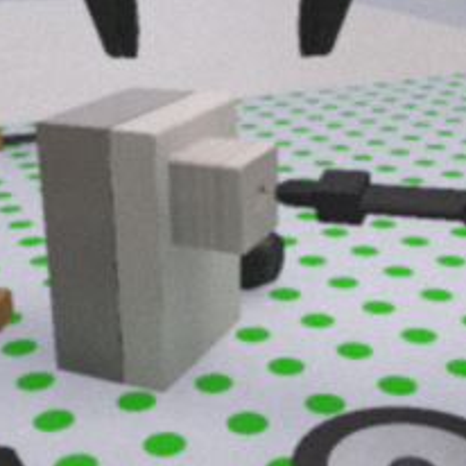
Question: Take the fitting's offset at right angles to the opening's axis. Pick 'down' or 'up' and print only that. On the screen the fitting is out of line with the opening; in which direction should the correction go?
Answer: down
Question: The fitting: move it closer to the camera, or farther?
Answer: Closer
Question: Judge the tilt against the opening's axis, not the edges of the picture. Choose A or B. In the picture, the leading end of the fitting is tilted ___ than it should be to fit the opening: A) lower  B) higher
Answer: A
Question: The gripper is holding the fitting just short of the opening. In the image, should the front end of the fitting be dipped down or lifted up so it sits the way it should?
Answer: up
